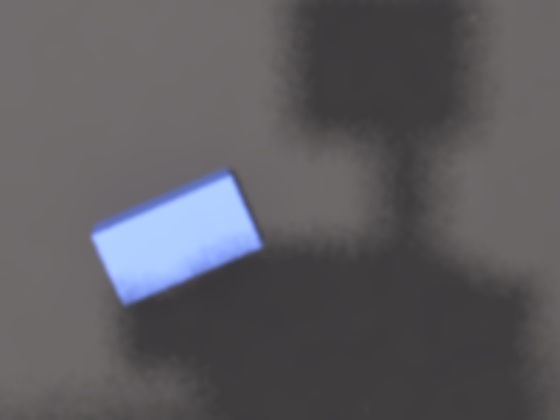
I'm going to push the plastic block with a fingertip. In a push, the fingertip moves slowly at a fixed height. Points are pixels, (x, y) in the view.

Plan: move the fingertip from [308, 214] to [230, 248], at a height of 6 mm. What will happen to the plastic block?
It slides, and turns clockwise by about 25° (seen from above).
